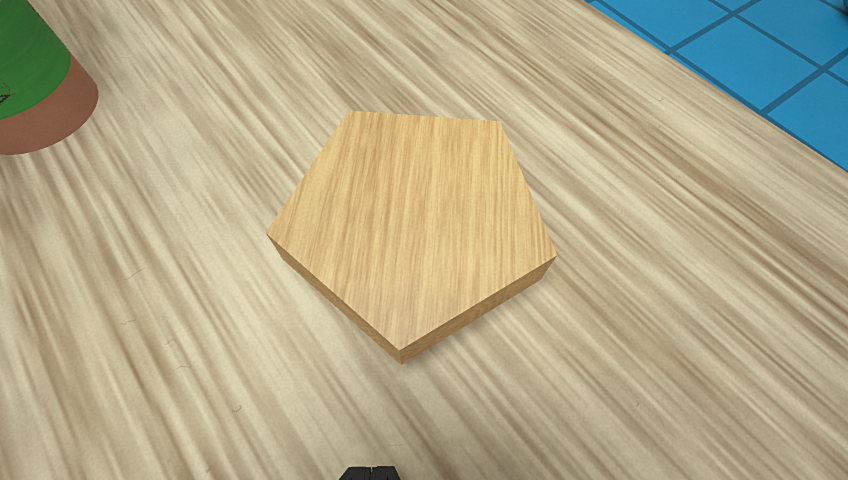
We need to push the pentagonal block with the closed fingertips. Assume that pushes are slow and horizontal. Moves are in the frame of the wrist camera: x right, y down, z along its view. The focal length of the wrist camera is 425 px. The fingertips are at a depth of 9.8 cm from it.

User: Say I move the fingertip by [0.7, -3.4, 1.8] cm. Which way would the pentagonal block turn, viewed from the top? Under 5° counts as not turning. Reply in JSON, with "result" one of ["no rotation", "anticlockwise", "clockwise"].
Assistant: {"result": "no rotation"}
